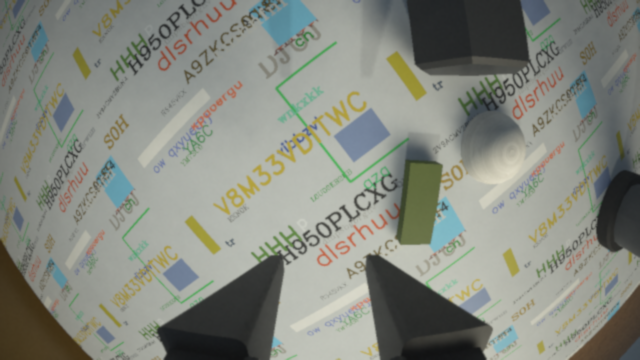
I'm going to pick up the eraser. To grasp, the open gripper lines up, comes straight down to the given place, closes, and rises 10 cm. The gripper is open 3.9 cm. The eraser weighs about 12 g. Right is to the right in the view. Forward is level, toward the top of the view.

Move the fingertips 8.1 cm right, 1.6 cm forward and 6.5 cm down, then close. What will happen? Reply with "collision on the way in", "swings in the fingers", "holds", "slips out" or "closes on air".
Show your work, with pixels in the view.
Open fingertips: (412, 192) and (461, 191)
Their height above the table: -0.4 cm
Way in: a finger hits the eraser at (412, 204).
Answer: collision on the way in

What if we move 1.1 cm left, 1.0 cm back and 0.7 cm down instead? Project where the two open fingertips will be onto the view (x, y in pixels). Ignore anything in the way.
(266, 272) and (341, 273)

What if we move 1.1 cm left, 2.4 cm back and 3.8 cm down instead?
(276, 264) and (337, 265)

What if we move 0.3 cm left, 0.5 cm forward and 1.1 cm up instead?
(273, 265) and (363, 265)

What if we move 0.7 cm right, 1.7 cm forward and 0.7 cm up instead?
(296, 238) and (386, 236)

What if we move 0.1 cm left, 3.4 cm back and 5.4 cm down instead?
(295, 265) and (351, 265)

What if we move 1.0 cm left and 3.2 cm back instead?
(269, 312) and (342, 313)

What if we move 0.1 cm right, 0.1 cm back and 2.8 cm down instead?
(292, 238) and (361, 238)

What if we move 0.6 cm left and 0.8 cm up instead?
(267, 272) and (353, 272)
